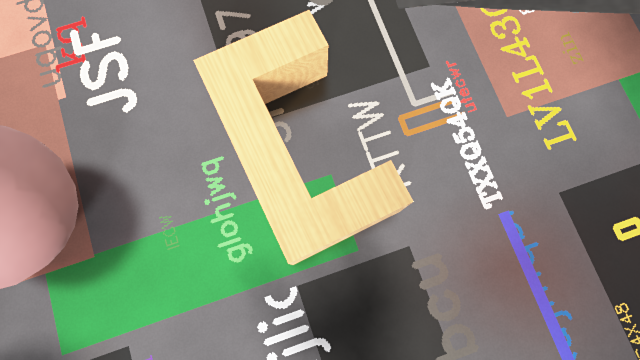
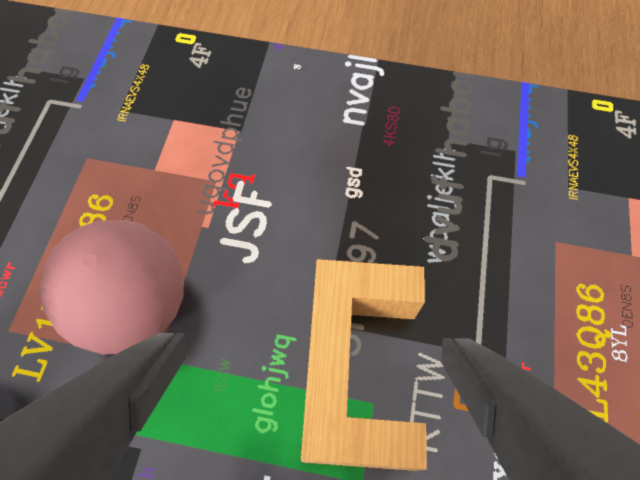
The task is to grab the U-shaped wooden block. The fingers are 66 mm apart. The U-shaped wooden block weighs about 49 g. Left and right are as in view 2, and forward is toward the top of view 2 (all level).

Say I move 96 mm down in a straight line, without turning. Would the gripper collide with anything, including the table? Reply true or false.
false
